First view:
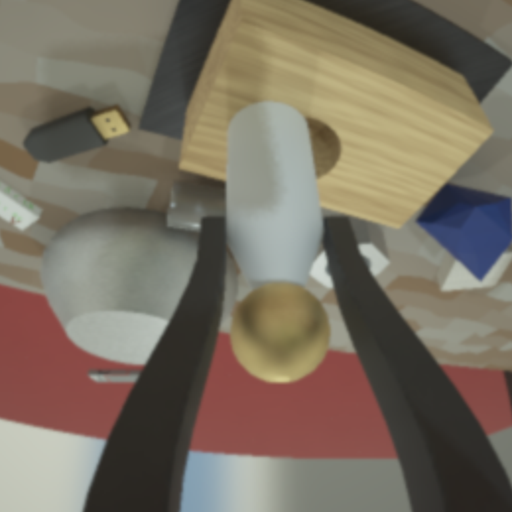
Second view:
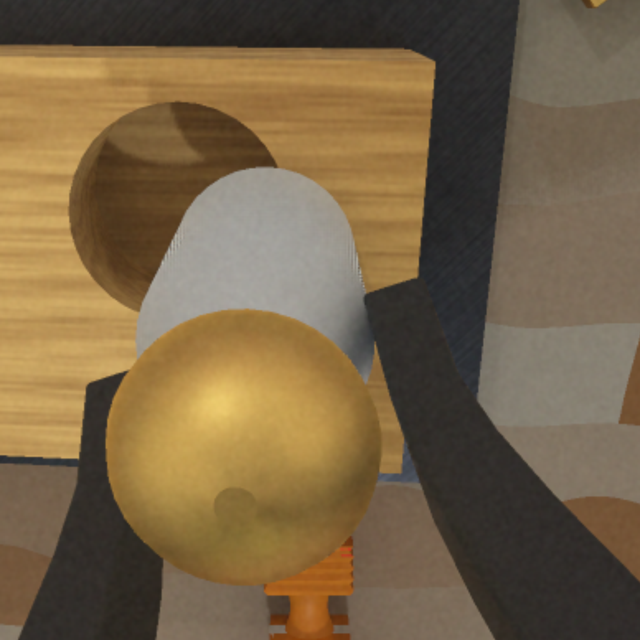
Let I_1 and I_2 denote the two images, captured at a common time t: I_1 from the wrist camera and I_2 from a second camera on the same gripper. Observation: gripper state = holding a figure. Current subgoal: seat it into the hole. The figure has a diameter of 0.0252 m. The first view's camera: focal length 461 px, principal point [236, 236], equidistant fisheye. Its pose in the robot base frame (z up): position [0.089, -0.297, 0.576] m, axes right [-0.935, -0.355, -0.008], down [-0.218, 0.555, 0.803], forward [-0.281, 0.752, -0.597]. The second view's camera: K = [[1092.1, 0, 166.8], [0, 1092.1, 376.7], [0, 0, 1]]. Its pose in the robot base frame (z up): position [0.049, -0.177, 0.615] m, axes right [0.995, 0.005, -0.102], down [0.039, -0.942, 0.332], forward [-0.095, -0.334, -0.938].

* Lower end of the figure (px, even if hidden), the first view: [267, 132]
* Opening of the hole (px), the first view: [295, 152]
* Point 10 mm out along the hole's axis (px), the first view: [297, 174]
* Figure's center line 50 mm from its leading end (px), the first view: [276, 268]
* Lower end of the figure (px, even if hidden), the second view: [263, 256]
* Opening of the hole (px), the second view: [177, 214]
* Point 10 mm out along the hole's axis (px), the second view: [170, 229]
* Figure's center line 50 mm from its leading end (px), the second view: [250, 376]
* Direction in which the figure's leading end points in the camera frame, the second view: [0.11, -0.34, 0.94]
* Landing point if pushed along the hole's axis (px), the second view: [264, 255]
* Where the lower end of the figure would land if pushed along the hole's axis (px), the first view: [267, 130]
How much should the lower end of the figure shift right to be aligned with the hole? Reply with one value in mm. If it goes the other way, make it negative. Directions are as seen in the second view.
-12
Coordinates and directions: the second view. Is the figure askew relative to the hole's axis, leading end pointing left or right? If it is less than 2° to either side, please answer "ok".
ok
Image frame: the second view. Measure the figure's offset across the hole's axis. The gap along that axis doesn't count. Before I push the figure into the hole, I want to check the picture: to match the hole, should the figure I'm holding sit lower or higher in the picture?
higher
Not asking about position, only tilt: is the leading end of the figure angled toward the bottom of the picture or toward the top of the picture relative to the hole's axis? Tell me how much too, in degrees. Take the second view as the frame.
0°
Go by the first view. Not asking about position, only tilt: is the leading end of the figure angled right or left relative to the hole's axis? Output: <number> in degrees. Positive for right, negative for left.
0
